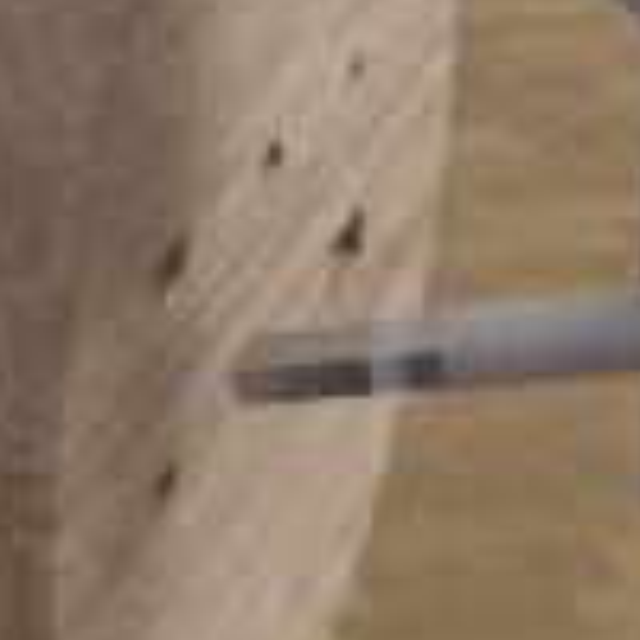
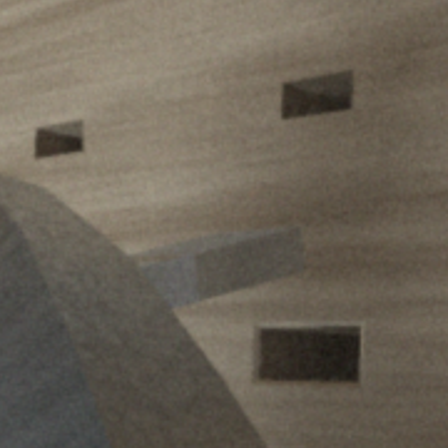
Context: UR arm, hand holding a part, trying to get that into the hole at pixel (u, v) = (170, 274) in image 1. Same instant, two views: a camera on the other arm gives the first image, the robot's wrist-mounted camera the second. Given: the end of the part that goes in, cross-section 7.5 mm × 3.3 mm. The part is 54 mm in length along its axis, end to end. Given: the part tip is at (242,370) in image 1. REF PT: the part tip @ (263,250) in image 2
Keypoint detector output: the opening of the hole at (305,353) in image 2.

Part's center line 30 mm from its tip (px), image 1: (593,336)
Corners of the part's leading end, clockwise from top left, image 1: (248,334), (255,369), (237,408), (229,372)
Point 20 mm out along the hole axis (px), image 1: (397,318)
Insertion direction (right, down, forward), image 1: [-0.94, -0.14, 0.30]
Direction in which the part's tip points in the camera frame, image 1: [-0.96, 0.14, 0.25]
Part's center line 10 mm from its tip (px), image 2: (172,274)
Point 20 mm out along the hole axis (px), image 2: (153,343)
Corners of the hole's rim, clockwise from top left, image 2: (258,327), (358,325), (356,382), (256,379)
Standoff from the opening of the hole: 6.8 mm
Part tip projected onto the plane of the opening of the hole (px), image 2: (310,258)
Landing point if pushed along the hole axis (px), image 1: (167,355)
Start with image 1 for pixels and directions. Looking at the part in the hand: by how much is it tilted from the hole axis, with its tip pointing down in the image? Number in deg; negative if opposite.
16
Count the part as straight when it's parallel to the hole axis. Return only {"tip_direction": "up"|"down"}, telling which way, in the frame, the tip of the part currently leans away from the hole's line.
{"tip_direction": "down"}
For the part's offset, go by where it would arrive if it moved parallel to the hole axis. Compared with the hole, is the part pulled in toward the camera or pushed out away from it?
Pushed out
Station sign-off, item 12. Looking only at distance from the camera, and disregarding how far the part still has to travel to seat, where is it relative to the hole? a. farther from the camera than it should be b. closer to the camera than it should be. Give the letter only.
a
